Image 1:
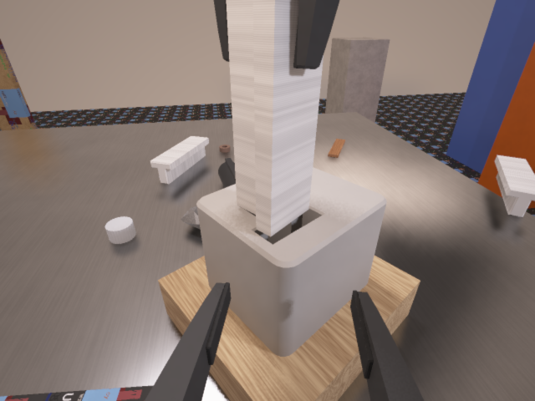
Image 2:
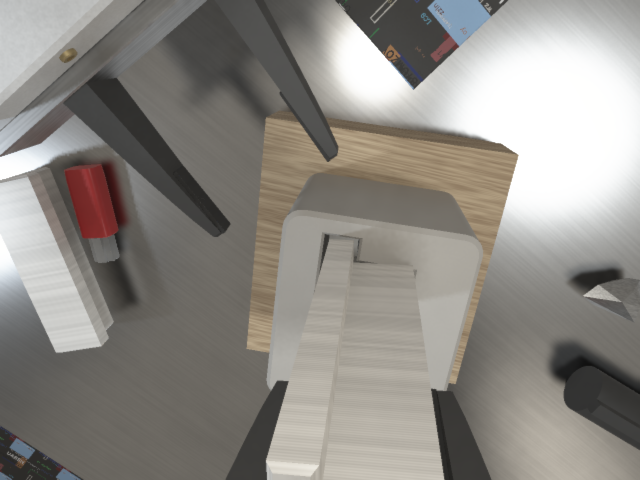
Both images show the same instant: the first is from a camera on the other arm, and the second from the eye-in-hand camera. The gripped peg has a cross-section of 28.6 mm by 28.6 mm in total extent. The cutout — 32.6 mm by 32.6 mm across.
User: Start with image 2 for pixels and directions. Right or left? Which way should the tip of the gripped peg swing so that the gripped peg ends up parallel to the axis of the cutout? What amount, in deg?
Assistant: Left, 1 degree
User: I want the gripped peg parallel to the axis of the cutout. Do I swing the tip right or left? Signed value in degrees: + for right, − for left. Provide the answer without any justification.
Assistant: -1
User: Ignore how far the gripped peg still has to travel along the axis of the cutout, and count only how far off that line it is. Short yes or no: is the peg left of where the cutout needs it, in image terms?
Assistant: No
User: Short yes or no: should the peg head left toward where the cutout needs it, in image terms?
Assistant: Yes
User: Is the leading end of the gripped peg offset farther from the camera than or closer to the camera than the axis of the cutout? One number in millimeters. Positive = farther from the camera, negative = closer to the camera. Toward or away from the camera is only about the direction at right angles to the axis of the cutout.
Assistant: -3.0
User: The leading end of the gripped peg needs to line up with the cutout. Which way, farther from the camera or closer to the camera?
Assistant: Farther
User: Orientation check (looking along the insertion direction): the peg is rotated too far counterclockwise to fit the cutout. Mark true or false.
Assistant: True
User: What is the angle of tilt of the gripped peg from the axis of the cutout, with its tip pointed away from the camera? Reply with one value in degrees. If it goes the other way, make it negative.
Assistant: 0
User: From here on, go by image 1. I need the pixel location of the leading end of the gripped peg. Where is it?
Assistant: (266, 212)
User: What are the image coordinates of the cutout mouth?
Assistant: (274, 212)
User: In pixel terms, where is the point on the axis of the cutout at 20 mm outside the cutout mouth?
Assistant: (274, 175)
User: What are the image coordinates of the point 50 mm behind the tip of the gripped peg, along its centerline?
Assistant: (267, 106)
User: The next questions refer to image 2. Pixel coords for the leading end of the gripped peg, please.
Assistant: (370, 277)
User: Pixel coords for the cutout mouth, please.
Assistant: (363, 284)
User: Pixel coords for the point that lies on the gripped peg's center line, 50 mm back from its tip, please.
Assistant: (365, 361)
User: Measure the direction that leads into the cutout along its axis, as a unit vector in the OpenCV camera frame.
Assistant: [0.09, -0.35, 0.93]
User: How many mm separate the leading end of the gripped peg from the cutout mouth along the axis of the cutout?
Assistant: 0.4 mm
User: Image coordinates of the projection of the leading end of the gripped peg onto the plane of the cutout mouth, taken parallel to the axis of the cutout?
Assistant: (370, 277)
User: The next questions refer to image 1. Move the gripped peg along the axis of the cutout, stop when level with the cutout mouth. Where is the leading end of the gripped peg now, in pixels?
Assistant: (266, 213)
